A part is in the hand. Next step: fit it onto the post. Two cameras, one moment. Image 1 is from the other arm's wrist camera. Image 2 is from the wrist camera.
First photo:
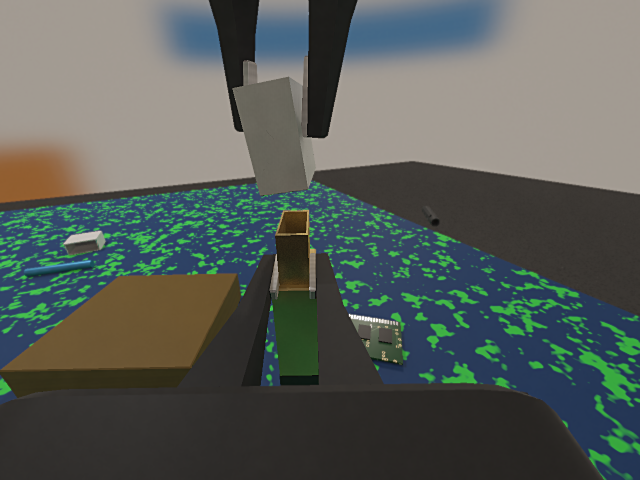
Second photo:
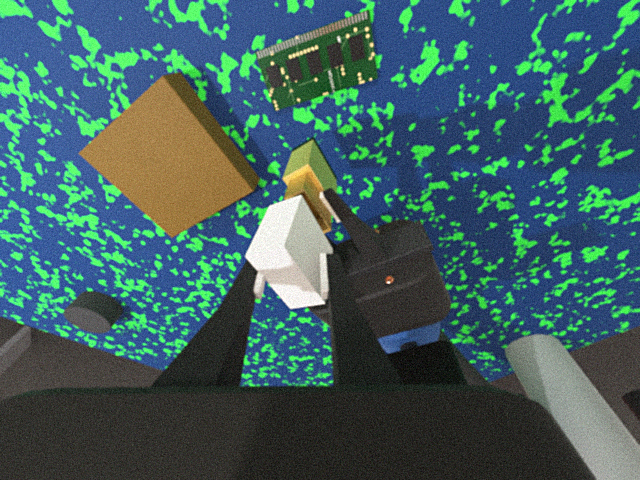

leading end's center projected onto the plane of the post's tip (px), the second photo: (305, 211)
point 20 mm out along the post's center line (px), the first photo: (291, 165)
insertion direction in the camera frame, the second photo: [0.06, -0.60, 0.80]
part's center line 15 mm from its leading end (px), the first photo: (283, 136)
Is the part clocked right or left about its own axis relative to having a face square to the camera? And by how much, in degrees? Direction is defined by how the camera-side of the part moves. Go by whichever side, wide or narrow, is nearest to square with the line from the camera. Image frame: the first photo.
11.6° left
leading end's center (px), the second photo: (302, 228)
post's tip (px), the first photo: (294, 221)
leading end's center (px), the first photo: (291, 180)
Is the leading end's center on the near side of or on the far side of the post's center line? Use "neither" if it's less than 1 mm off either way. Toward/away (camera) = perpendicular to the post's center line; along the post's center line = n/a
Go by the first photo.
far side
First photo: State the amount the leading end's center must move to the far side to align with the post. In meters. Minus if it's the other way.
-0.002
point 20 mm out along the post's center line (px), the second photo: (305, 239)
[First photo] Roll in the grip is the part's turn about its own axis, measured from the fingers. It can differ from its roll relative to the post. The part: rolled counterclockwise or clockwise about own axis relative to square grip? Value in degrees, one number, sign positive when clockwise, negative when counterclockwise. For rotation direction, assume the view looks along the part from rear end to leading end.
-25.8
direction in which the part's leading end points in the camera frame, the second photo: [0.16, -0.67, 0.72]
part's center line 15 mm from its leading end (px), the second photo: (295, 252)
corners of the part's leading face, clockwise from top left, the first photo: (279, 174), (315, 168), (308, 189), (260, 196)
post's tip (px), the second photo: (308, 214)
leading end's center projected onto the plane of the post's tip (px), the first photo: (294, 219)
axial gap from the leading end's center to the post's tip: 0.015 m
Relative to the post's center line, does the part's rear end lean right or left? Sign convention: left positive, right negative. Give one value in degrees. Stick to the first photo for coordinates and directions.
8.1
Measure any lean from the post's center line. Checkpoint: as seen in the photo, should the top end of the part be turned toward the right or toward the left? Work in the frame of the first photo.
right
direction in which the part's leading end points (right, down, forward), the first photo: [0.16, 0.89, 0.43]
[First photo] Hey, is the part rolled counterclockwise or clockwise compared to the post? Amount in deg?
5.3° clockwise
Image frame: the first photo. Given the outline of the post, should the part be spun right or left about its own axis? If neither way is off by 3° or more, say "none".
right
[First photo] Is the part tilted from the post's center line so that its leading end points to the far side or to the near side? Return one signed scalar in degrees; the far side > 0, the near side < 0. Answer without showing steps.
1.3
